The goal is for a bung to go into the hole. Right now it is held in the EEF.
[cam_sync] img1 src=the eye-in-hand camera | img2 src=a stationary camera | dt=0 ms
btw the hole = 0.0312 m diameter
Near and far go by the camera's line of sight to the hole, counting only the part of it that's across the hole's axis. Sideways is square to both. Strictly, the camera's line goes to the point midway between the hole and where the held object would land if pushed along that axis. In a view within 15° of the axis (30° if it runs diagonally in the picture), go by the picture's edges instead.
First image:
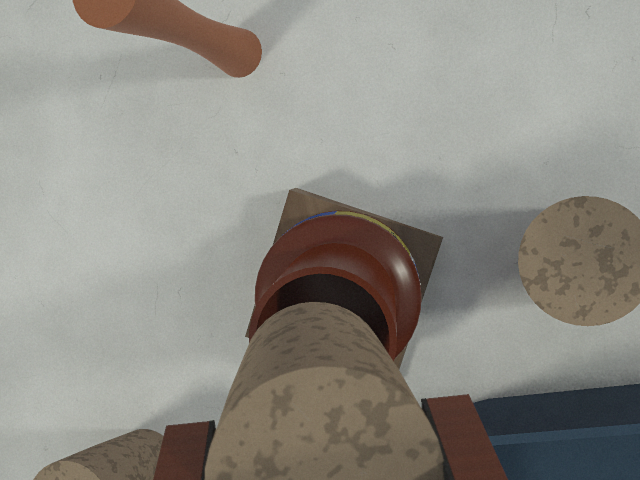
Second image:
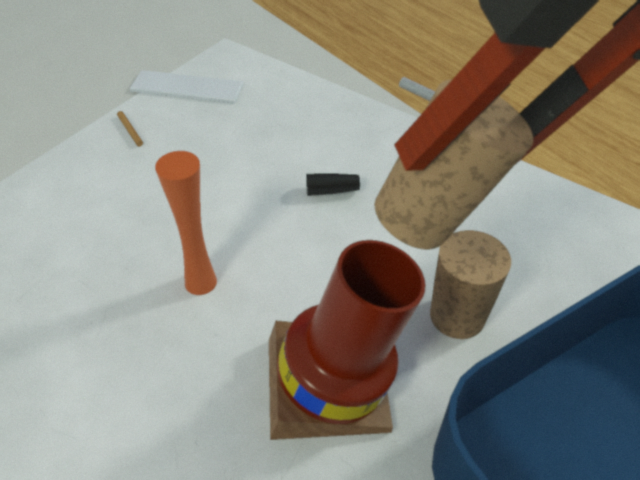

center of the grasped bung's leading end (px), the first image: (314, 371)
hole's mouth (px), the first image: (322, 340)
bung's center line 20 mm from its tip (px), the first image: (318, 410)
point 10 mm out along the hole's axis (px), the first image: (318, 351)
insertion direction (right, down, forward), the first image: [0.09, -0.11, 0.99]
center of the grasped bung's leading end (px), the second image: (410, 218)
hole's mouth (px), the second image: (381, 274)
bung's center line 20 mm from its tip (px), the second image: (440, 176)
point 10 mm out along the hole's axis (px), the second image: (390, 256)
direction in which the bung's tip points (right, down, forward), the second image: [-0.38, 0.64, 0.67]
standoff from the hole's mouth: 29 mm
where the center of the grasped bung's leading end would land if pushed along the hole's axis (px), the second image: (383, 271)
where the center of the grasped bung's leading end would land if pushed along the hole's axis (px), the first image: (326, 336)

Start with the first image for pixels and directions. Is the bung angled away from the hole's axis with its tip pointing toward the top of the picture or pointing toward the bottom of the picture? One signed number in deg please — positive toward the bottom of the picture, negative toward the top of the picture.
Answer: -2

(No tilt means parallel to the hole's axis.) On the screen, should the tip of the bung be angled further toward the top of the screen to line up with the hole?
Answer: No

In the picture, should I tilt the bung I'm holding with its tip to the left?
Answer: No

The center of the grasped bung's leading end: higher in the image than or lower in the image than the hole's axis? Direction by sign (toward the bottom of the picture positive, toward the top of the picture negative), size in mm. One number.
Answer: -1

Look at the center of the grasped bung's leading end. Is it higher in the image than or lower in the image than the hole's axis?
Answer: higher

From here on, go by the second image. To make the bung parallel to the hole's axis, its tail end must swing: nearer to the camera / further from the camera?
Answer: nearer

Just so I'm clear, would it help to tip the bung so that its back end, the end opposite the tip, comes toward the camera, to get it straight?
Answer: Yes

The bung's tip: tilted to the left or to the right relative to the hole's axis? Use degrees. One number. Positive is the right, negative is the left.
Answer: -7

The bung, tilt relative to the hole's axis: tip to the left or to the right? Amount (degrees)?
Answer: 7° left
